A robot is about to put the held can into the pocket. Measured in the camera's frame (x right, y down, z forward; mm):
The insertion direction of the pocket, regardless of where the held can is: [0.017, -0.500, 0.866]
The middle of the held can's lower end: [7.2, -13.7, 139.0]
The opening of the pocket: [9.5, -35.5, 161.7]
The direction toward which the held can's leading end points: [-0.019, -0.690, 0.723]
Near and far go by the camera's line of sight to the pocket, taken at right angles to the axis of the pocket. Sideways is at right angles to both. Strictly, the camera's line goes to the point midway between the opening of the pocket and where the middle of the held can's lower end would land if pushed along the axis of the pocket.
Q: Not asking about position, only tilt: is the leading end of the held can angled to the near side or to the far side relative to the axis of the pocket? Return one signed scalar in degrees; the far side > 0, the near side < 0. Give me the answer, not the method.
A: -14
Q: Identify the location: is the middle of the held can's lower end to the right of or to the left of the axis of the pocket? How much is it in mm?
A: Left, 3 mm
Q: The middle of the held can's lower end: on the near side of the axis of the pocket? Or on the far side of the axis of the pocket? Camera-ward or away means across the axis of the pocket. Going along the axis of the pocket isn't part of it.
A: Far side
